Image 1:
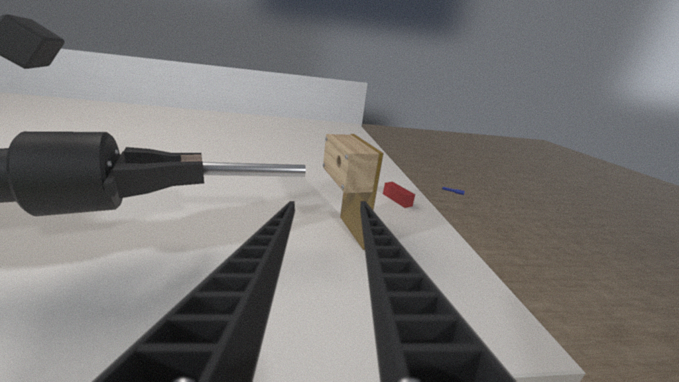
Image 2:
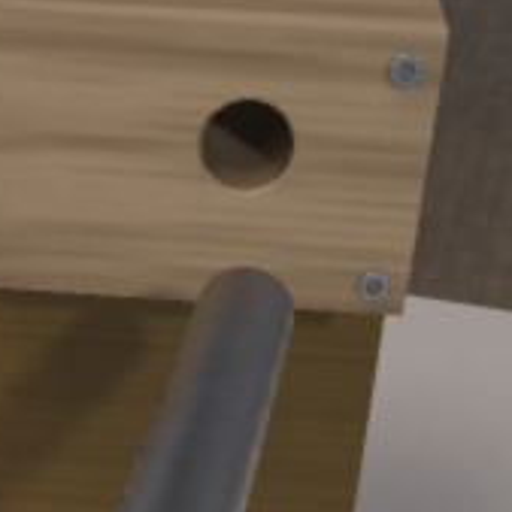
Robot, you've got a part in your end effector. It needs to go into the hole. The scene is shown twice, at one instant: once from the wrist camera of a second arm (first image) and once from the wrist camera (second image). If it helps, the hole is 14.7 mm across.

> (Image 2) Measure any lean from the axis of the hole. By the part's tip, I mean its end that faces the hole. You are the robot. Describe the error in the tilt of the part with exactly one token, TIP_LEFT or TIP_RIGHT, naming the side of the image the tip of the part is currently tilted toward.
TIP_RIGHT
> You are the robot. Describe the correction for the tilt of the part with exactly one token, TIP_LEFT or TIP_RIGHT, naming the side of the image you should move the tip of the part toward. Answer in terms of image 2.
TIP_LEFT
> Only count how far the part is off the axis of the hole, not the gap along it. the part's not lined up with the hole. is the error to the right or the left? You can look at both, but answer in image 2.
to the right
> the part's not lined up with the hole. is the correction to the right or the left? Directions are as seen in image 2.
to the left
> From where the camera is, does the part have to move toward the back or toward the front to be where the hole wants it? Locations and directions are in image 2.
front
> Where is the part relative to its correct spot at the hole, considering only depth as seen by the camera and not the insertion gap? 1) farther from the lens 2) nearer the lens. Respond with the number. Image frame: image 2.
1
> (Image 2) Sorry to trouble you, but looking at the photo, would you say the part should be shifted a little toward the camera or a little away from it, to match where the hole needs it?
toward
